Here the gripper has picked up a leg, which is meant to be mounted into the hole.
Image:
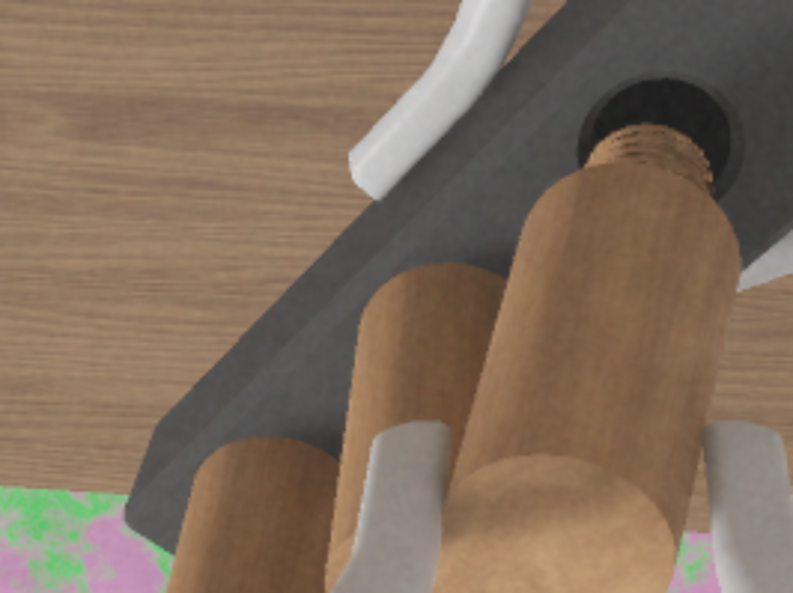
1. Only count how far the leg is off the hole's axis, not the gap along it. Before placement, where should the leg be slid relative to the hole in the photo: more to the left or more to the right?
It should be slid more to the right.

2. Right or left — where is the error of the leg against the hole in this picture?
Left

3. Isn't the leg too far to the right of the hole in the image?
No

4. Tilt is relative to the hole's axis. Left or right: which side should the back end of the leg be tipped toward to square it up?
Right

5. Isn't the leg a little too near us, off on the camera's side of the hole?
No

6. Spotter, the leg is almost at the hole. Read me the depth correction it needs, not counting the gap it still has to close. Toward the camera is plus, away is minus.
+2.9 mm
